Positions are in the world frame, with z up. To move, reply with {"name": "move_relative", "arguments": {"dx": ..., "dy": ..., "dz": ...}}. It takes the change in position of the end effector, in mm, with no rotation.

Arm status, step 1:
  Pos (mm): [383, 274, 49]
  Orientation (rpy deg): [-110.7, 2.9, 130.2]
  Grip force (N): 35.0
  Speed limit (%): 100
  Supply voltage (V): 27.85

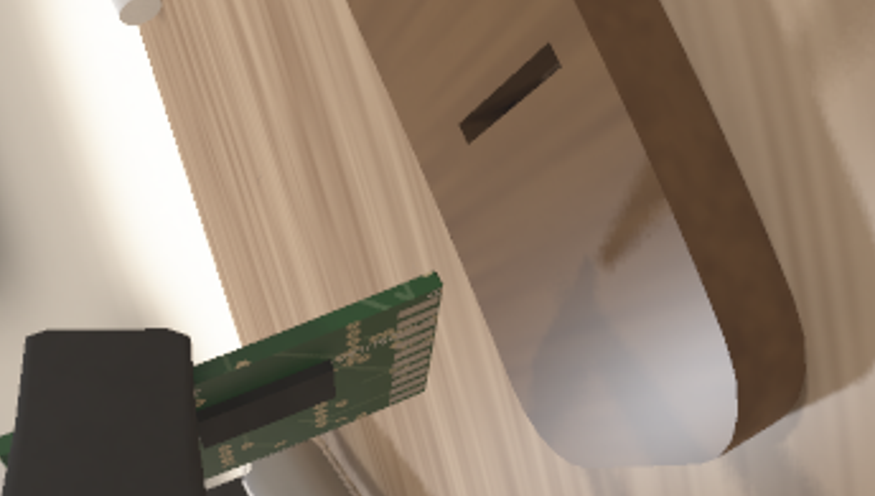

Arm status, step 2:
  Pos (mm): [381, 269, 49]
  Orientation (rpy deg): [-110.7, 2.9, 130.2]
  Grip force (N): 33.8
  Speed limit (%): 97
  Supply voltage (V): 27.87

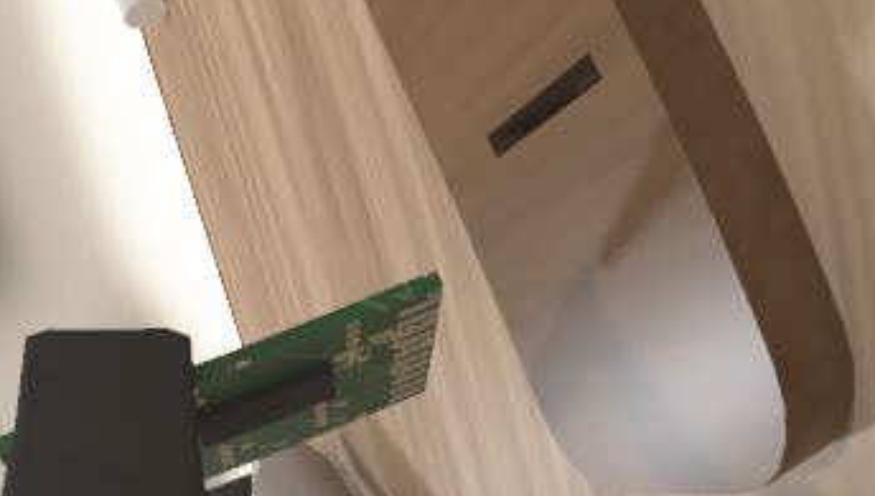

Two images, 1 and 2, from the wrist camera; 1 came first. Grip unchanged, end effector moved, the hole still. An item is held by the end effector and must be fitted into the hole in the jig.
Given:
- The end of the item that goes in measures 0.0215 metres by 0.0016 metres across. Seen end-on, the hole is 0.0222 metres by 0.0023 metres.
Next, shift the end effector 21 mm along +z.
{"name": "move_relative", "arguments": {"dx": 0, "dy": 0, "dz": 21}}
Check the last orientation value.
[-110.7, 2.9, 130.2]
